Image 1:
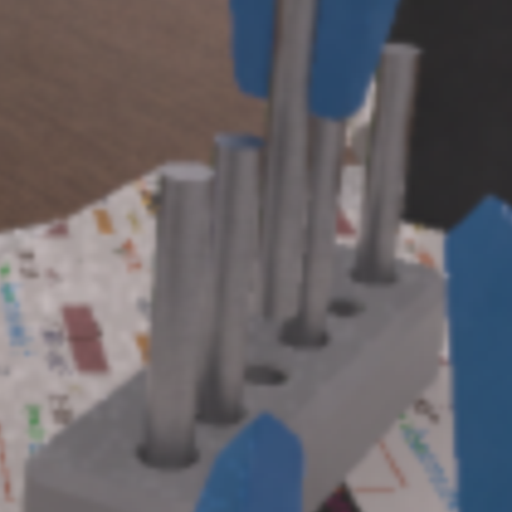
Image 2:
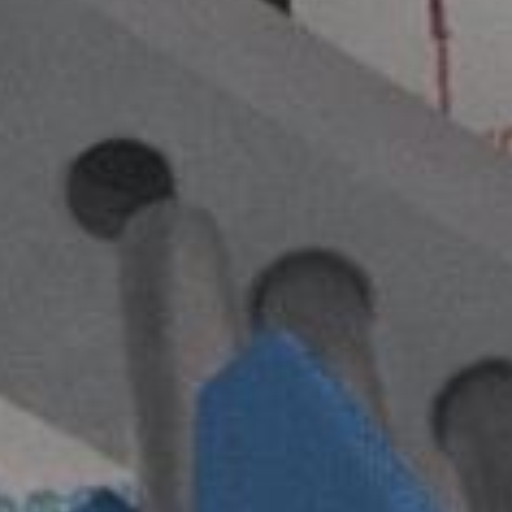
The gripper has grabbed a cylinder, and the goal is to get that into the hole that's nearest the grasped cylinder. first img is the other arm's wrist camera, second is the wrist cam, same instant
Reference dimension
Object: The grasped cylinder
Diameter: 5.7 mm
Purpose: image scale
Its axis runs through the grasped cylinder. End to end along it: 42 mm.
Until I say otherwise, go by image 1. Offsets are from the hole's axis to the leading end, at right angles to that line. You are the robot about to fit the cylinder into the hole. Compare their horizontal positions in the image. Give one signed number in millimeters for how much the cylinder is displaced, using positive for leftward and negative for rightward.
-1 mm

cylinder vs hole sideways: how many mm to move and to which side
1 mm, left

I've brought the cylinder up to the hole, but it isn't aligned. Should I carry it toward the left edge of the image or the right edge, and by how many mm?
The left edge, 1 mm

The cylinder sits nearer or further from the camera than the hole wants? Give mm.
Nearer, 2 mm.
